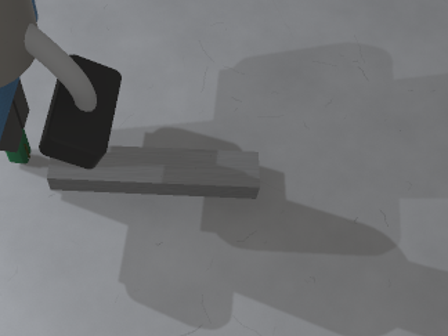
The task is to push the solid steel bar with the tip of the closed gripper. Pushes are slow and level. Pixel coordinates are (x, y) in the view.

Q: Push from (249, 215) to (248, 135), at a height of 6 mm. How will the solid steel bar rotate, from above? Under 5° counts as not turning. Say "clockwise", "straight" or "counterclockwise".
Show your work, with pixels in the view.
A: In the view, it goes mostly up.
The center of mass is at (153, 171).
The push's line passes right of the center of mass.
Pushing up, right of the center of mass, turns it counterclockwise.
Answer: counterclockwise
